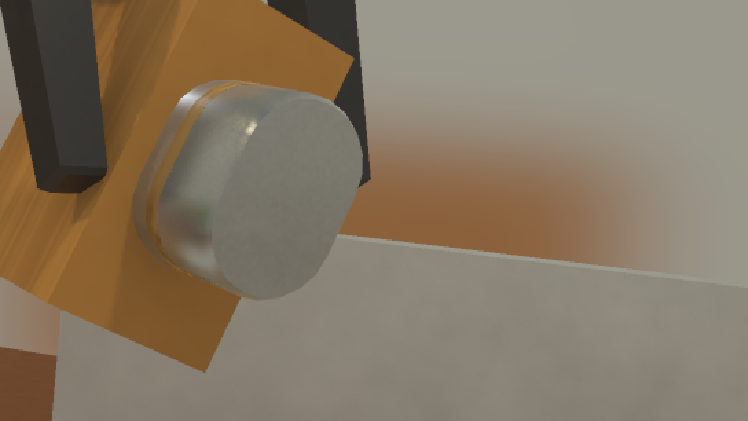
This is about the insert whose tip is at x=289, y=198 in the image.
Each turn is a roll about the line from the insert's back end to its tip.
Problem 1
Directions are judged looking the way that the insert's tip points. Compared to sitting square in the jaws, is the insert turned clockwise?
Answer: no
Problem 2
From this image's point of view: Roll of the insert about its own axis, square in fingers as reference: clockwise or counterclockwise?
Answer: clockwise
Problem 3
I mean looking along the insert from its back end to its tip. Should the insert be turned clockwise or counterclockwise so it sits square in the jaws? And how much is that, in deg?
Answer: 23° clockwise
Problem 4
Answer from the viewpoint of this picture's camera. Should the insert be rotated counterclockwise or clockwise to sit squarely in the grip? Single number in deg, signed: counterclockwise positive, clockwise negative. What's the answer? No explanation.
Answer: 23
